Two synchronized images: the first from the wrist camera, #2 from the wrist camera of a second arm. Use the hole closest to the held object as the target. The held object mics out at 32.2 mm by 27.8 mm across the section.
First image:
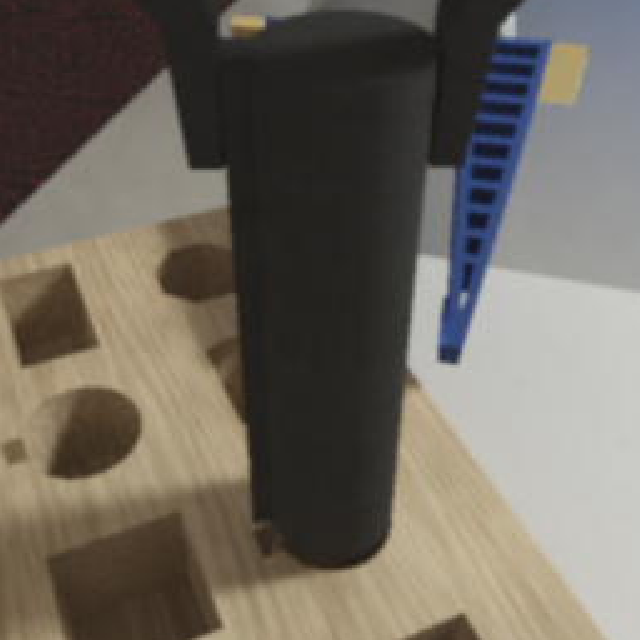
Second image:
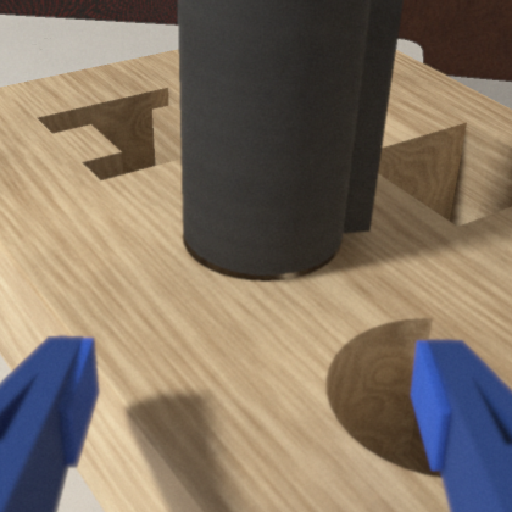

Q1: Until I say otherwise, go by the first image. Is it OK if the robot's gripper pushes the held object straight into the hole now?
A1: No. Swing the held object's tail end 2° nearer to the camera, pivoting on its bottom. Turn it 22° anticlockwise, as seen from its tail end. Move the held object 1 mm nearer to the camera. Then guide it straight in.
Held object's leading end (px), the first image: (332, 506)
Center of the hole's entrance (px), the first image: (332, 516)
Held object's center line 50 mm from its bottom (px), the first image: (336, 348)
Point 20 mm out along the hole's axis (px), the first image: (334, 463)
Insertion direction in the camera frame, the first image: [-0.01, 0.74, 0.67]
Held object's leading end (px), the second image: (262, 227)
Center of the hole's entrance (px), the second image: (262, 235)
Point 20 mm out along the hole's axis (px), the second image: (264, 129)
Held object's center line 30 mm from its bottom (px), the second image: (271, 60)
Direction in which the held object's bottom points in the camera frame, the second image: [-0.05, 0.74, 0.67]
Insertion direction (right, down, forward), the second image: [-0.02, 0.76, 0.65]
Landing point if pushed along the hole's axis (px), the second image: (262, 238)
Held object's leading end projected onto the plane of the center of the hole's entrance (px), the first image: (332, 512)
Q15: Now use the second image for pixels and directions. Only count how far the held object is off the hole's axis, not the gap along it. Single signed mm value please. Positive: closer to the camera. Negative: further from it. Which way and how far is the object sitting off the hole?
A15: 1
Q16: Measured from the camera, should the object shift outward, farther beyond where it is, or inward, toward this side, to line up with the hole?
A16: Outward
